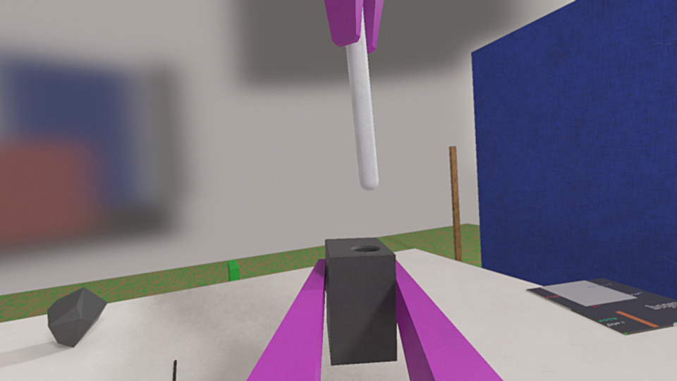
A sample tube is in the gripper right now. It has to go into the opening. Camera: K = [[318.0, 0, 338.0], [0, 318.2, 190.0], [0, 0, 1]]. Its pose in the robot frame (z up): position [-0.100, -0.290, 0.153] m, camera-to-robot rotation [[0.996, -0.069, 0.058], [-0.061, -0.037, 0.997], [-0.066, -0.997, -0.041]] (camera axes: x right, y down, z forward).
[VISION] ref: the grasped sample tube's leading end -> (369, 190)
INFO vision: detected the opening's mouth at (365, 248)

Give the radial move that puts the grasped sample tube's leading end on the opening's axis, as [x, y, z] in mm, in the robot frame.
[-2.4, -0.7, 0.1]
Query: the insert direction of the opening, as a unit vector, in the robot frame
[-0.04, -0.01, -1.00]
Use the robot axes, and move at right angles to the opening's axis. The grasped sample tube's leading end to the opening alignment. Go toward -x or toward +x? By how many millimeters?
-x, 2.4 mm
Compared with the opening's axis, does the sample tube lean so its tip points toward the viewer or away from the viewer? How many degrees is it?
Away, 6°
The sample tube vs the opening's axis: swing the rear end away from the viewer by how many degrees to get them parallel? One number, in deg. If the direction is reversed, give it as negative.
6
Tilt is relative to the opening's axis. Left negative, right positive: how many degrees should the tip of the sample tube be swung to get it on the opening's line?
-4°
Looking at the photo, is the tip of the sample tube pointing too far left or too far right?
It's pointing too far right.
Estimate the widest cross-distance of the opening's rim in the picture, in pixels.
26 px
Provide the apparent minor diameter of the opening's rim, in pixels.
6 px
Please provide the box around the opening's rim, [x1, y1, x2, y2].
[352, 245, 378, 251]
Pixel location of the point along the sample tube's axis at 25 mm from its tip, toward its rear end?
(364, 131)
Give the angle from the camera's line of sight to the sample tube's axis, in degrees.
82°
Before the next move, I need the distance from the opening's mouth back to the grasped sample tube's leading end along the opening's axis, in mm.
24.6 mm
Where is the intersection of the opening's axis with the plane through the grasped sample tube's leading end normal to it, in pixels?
(364, 190)
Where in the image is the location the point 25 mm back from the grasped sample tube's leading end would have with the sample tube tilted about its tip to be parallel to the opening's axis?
(368, 131)
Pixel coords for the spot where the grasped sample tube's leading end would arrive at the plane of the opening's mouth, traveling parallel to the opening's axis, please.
(370, 248)
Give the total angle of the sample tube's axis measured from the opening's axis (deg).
8°
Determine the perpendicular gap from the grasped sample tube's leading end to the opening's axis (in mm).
2.5 mm
